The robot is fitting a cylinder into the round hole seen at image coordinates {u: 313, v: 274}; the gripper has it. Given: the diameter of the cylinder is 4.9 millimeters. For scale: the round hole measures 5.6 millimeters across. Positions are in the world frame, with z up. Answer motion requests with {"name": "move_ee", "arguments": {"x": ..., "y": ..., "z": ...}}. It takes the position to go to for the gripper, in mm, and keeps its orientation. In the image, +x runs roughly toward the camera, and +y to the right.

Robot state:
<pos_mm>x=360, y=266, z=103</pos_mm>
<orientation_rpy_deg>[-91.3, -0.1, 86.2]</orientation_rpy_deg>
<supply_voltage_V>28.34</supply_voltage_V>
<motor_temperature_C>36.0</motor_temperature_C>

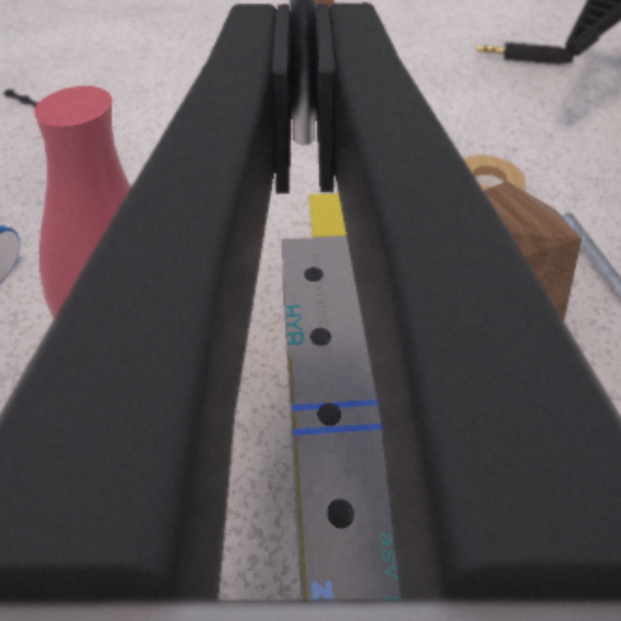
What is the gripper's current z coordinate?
103 mm
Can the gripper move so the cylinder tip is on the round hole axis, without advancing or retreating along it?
{"name": "move_ee", "arguments": {"x": 324, "y": 271, "z": 103}}
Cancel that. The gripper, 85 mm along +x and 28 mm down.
{"name": "move_ee", "arguments": {"x": 445, "y": 266, "z": 75}}
